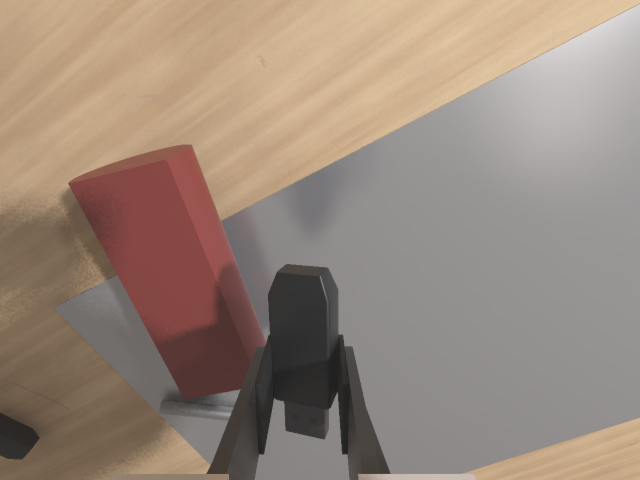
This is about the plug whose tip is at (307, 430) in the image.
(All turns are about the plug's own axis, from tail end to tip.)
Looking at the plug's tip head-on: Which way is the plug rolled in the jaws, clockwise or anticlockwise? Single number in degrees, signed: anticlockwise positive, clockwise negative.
17
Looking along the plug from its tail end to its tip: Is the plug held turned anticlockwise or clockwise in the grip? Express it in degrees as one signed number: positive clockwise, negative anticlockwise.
17
